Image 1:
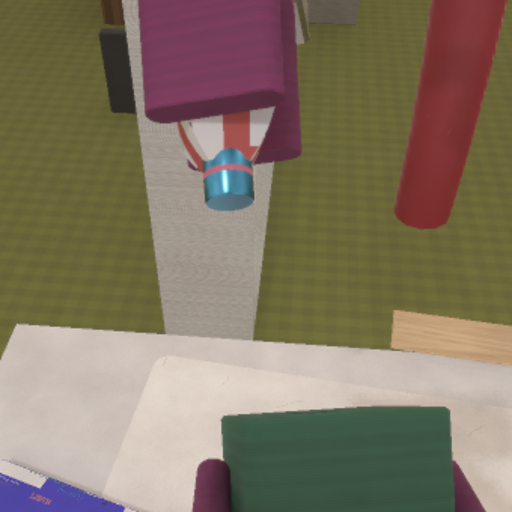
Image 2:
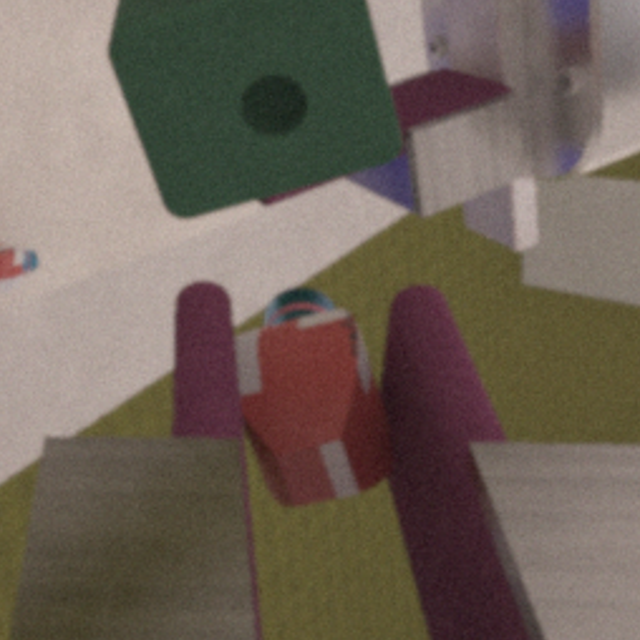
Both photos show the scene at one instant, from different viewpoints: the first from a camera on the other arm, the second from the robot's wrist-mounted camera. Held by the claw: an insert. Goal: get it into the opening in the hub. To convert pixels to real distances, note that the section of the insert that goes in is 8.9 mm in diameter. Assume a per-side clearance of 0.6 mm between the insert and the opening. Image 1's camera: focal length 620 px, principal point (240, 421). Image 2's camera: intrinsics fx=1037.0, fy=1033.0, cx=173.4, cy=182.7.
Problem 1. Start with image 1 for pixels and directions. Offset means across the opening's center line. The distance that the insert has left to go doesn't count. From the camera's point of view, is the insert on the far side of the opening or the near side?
The far side
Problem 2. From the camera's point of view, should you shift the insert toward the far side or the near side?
The near side
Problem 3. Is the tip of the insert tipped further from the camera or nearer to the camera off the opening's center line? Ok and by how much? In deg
Nearer, 2°
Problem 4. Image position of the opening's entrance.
(313, 412)
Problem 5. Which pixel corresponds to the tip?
(229, 202)
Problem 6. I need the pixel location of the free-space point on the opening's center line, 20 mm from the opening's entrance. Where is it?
(307, 299)
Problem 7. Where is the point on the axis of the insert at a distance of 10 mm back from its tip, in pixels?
(226, 146)
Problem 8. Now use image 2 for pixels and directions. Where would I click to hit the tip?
(299, 315)
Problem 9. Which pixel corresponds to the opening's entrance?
(273, 106)
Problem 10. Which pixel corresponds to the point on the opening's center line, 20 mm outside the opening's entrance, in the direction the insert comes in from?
(284, 161)
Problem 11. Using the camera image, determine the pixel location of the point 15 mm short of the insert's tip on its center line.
(308, 391)
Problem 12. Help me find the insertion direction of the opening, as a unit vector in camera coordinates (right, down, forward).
[0.01, -0.44, 0.90]
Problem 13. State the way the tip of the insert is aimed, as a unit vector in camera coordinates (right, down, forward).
[0.04, -0.45, 0.89]
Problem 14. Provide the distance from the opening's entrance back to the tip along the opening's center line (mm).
38.2 mm
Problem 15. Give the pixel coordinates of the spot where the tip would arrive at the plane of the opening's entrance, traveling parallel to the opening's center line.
(276, 181)
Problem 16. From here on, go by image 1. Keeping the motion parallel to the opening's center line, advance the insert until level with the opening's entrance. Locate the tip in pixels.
(242, 416)
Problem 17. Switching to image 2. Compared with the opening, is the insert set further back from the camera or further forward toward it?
Further back
